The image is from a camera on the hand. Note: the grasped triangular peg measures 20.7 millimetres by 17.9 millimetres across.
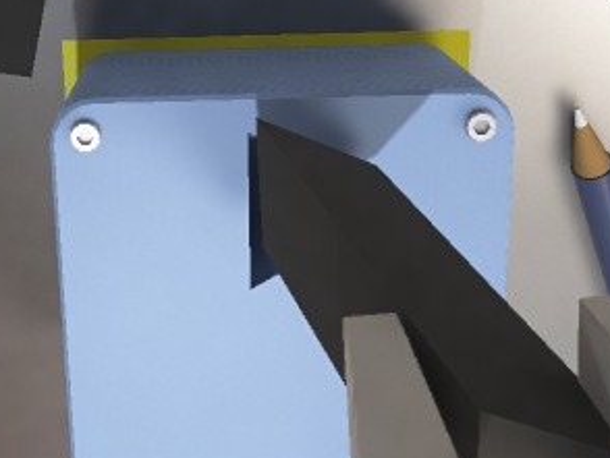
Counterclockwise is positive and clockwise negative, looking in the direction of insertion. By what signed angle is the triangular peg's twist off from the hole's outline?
+3°

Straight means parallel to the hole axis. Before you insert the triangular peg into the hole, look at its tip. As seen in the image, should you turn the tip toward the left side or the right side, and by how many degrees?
The right side, 10 degrees

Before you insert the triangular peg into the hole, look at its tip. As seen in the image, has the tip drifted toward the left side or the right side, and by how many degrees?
The left side, 10 degrees

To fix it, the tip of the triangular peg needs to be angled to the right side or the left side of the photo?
It needs to be angled to the right side.

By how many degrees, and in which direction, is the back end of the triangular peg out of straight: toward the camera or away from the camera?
10°, away from the camera

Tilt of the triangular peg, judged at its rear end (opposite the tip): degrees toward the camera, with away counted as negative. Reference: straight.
-10°

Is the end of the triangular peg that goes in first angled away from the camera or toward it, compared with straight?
toward

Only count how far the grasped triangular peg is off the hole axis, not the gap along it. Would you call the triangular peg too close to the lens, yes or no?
Yes

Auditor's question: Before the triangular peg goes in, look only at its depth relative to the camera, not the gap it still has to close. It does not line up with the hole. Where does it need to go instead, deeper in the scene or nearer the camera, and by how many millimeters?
Deeper in the scene, 7 mm

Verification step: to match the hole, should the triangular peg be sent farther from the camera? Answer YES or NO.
YES
